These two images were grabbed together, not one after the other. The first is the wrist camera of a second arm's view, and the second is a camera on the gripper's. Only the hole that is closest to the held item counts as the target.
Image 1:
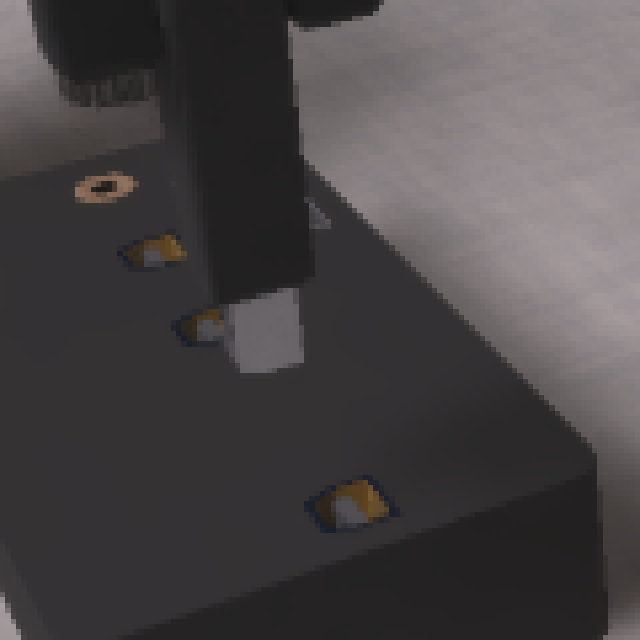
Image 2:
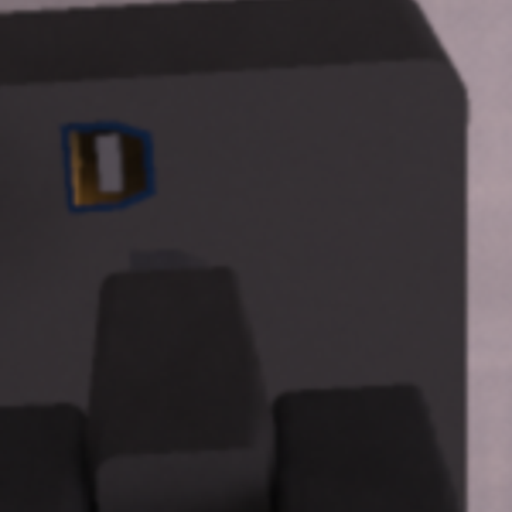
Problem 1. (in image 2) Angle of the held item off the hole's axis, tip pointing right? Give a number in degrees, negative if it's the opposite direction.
0
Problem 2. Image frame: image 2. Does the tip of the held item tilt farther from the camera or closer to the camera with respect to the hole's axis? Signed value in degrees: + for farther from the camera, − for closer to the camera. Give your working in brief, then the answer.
If it were straight, the held item would be seen about 27° from end-on
It's seen about 15° from end-on
Its tail end leans 27 - 15 = 12° closer to the camera, so its tip points farther from the camera
=> +12
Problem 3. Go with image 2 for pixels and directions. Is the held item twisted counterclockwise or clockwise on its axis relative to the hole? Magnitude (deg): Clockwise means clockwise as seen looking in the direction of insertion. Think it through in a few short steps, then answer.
Across its tip, its midline runs from (132, 291) to (208, 287)
Matched to the hole, that would run from (132, 292) to (208, 286)
So it's rolled about 1° clockwise
=> 1° clockwise
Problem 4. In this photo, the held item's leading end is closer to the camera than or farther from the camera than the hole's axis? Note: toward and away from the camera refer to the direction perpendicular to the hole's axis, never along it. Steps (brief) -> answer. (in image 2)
Image 2: tip at (170, 289), hole at (109, 166)
Image 1: tip at (262, 351), hole at (349, 506)
Let g be the gap along the axis, d the offset away from image 2's camera, and s the offset to the right in image 2
s ≈ 6.2 mm
In image 2 it looks 11.5 mm out along the axis: 0.38 g + 0.92 d - 0.04 s = 11.5
In image 1 it looks 19.4 mm out along the axis: 0.83 g + 0.55 d - 0.12 s = 19.4
Solving: g = 21.8 mm, d = 3.8 mm
=> Farther
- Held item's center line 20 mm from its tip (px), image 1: (242, 211)
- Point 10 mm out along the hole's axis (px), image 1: (337, 437)
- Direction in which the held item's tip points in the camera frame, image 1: [-0.04, 0.67, 0.74]
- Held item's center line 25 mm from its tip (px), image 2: (175, 373)
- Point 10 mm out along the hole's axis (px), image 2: (107, 204)
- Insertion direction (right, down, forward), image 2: [-0.06, -0.34, 0.94]
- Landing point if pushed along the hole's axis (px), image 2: (166, 197)
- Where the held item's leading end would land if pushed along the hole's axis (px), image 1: (292, 505)
